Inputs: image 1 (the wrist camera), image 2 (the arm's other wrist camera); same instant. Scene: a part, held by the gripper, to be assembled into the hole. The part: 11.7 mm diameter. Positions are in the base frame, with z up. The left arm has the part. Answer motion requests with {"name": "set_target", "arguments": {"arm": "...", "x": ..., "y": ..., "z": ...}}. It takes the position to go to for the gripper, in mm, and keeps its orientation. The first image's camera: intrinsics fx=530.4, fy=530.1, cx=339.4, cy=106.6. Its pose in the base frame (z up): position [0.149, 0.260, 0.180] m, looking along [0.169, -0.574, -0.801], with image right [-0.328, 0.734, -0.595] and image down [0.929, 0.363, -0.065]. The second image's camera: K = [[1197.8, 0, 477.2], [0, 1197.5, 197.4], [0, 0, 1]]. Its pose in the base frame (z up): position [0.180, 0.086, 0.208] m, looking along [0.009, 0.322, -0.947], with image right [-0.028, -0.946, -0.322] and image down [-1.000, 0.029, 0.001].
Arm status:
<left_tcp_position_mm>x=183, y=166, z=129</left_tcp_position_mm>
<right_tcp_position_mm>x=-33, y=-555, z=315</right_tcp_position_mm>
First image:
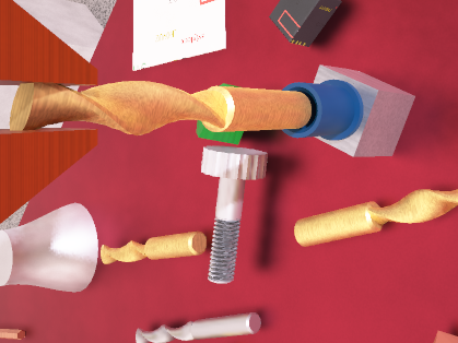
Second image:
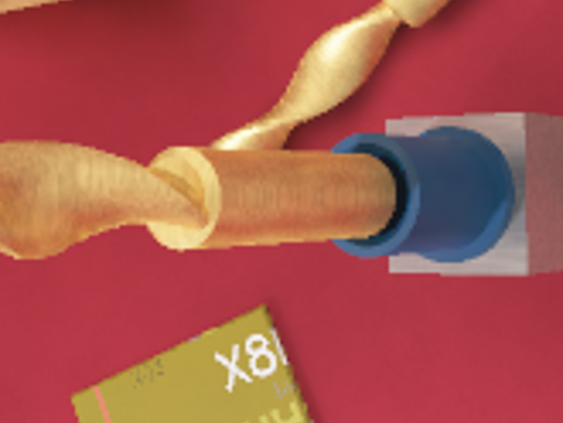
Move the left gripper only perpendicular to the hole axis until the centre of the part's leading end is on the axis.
{"name": "set_target", "arguments": {"arm": "left", "x": 183, "y": 166, "z": 129}}
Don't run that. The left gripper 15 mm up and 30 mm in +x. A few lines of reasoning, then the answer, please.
Now at x=183, y=166, z=129
Move by x=30, y=0, z=15
x: 183 + 30 = 213
y: 166 + 0 = 166
z: 129 + 15 = 144
=> {"name": "set_target", "arguments": {"arm": "left", "x": 213, "y": 166, "z": 144}}
